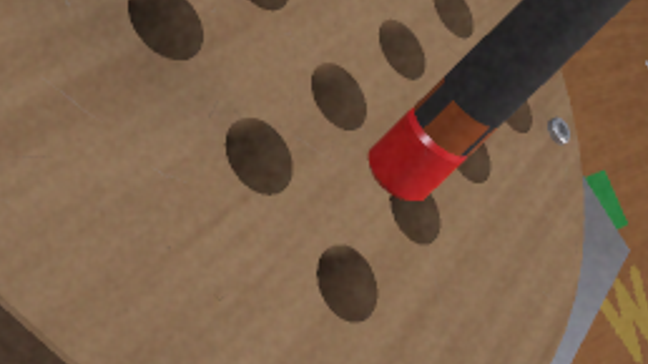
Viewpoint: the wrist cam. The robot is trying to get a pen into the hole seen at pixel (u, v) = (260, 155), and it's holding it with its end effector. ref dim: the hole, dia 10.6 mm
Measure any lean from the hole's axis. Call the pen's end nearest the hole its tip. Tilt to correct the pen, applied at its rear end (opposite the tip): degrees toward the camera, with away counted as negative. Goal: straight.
8°
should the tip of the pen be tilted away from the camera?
yes
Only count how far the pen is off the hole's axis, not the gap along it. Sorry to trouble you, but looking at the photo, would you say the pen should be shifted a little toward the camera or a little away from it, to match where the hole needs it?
toward
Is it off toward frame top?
No
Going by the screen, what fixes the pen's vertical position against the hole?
Bring it higher
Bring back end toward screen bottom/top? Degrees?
Toward screen bottom, 17°
